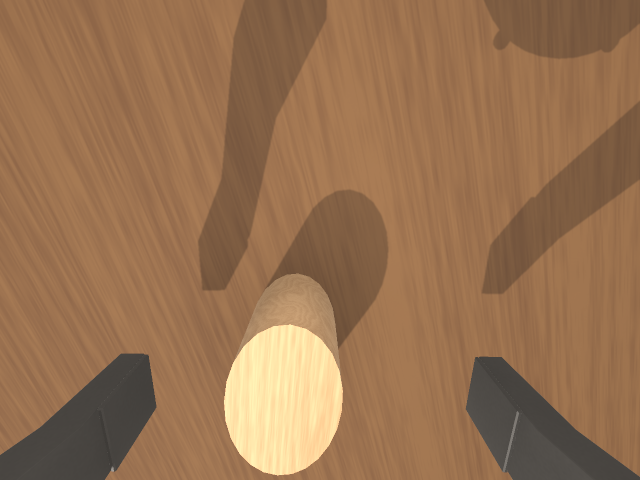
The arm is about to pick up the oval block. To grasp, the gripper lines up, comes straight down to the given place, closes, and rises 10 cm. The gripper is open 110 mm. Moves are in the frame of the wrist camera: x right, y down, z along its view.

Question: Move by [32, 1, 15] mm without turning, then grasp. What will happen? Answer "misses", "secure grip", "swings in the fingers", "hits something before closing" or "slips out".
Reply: hits something before closing

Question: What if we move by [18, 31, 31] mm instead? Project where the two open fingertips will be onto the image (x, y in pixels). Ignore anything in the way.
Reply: [230, 418] and [474, 419]

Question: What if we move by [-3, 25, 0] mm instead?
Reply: [143, 454] and [460, 455]

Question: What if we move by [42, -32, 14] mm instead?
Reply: [279, 281] and [558, 285]
